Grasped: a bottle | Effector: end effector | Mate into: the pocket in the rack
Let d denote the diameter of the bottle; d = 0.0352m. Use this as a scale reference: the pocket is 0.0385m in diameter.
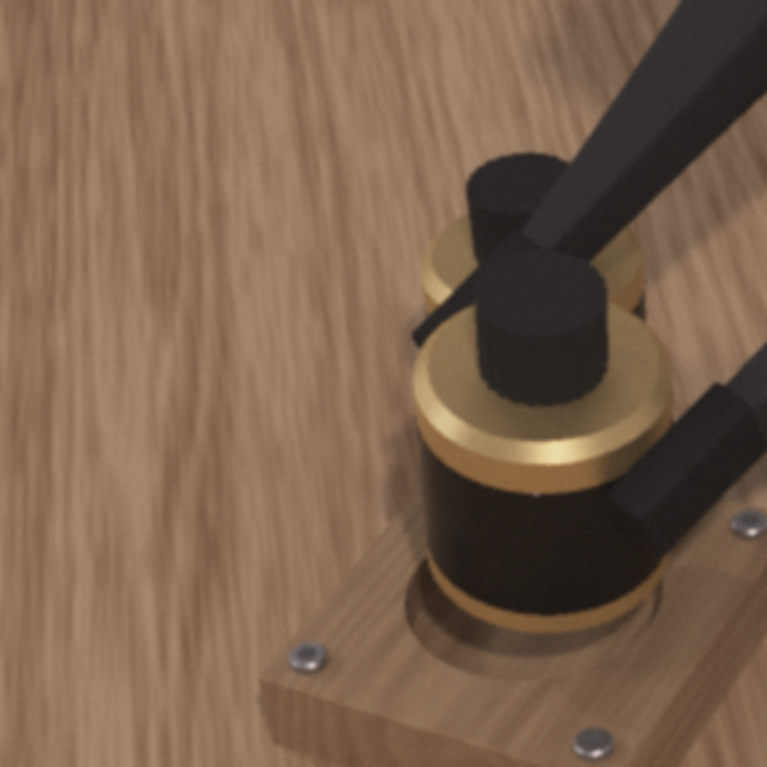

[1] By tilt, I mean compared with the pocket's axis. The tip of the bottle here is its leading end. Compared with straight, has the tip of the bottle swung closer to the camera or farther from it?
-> farther
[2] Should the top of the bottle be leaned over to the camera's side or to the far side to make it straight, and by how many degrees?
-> To the far side, 5 degrees.
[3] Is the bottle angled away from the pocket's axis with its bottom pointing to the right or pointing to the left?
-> left
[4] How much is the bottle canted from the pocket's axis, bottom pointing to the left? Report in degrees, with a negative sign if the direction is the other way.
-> 4
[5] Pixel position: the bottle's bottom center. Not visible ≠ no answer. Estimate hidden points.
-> (549, 554)
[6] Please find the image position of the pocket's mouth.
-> (533, 592)
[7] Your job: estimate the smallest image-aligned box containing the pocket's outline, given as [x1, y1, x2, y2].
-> [405, 510, 663, 680]
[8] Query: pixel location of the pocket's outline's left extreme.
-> (404, 608)
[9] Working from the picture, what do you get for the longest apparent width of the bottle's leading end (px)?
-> 214
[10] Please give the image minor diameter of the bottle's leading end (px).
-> 151
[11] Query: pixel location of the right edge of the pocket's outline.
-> (662, 576)
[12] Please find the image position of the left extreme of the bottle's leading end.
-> (442, 562)
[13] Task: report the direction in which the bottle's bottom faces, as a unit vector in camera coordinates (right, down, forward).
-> [-0.01, 0.63, 0.78]
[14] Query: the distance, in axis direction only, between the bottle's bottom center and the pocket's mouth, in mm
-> 8.1
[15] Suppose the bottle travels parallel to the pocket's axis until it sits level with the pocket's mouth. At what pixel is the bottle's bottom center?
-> (554, 596)
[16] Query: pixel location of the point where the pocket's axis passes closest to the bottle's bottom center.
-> (528, 550)
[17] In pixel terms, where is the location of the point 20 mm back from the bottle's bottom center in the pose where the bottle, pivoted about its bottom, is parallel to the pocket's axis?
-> (535, 443)
